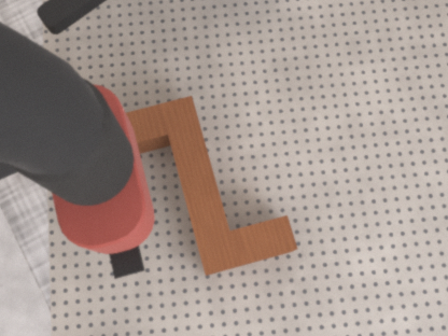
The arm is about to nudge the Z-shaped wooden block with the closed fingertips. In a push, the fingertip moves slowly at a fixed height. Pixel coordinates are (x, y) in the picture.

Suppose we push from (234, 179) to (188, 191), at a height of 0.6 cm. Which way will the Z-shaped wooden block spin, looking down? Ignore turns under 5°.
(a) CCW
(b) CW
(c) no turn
c
